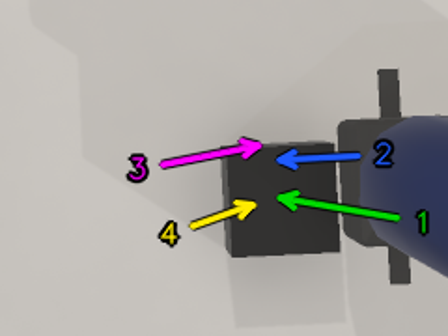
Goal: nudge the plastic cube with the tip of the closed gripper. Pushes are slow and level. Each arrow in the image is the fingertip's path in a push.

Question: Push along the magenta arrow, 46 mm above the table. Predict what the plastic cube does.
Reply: It slides, and turns clockwise by about 25° (seen from above).
